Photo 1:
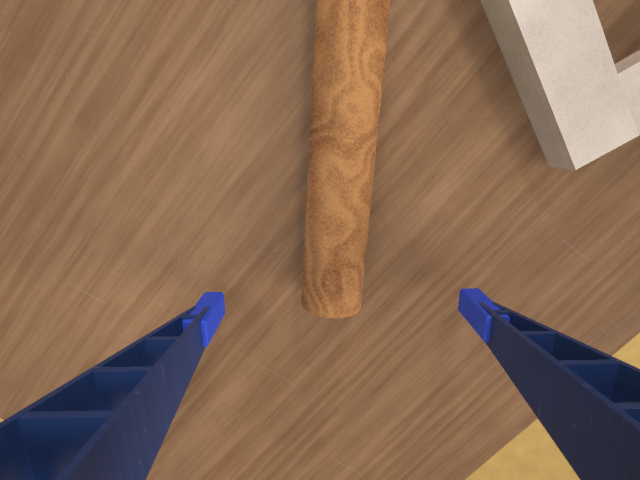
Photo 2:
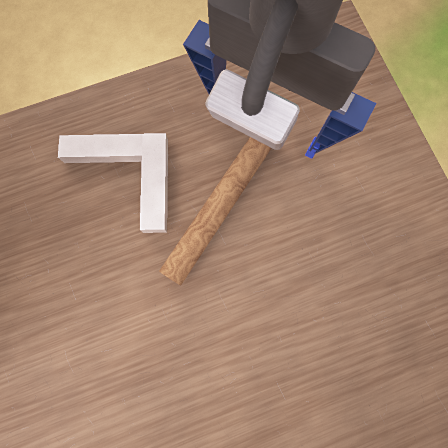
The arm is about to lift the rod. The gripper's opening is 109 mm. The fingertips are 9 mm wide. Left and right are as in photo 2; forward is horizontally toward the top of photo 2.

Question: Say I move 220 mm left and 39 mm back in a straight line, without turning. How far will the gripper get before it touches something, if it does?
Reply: About 49 mm
